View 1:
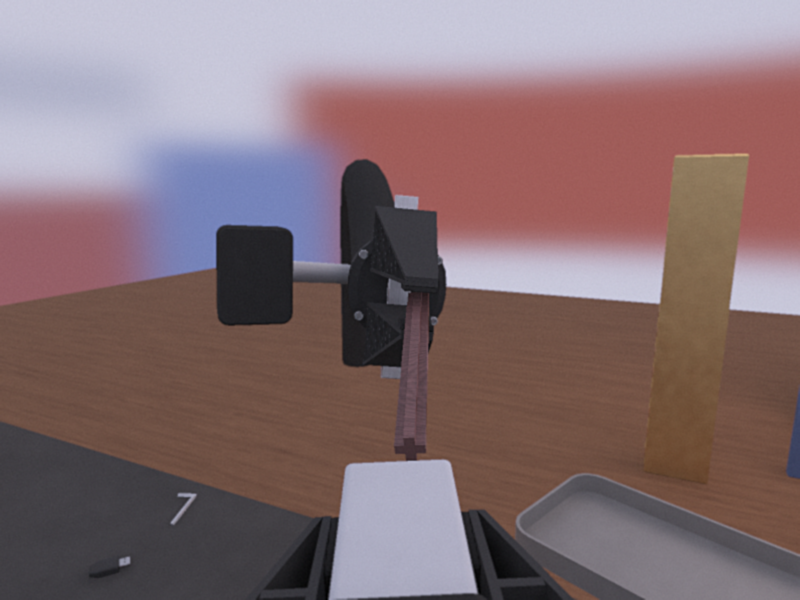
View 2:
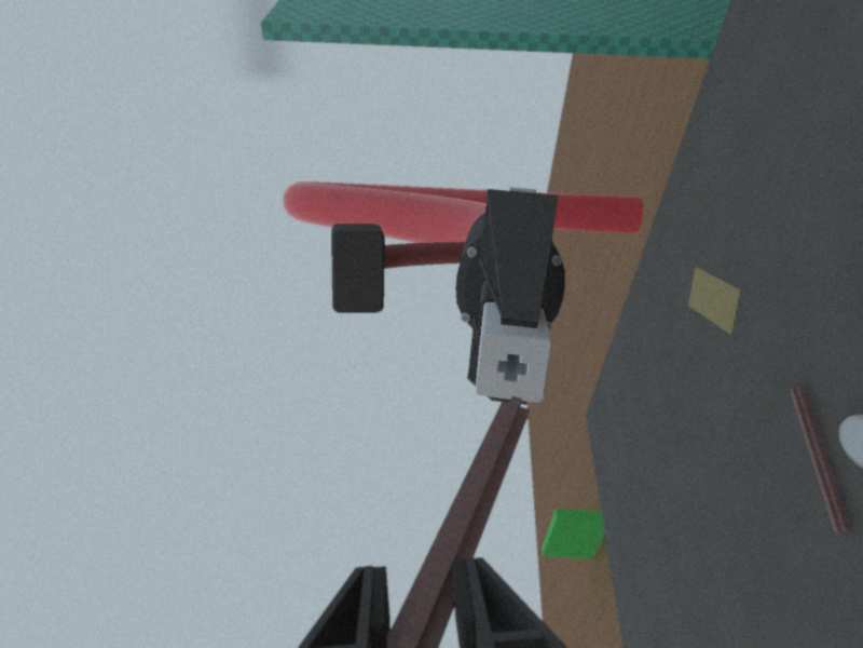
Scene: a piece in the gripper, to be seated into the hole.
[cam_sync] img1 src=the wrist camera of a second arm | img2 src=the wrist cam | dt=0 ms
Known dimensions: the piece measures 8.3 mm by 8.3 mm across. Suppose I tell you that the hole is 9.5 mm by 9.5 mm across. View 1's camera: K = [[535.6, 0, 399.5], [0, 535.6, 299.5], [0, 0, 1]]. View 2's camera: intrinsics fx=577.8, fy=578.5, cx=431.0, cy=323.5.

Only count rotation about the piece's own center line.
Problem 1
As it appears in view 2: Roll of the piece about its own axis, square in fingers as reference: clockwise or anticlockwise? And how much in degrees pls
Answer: Clockwise, 9°
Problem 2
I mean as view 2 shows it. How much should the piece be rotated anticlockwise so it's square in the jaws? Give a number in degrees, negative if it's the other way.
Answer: 9
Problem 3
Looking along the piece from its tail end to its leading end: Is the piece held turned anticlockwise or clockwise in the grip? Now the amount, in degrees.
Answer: Clockwise, 9°
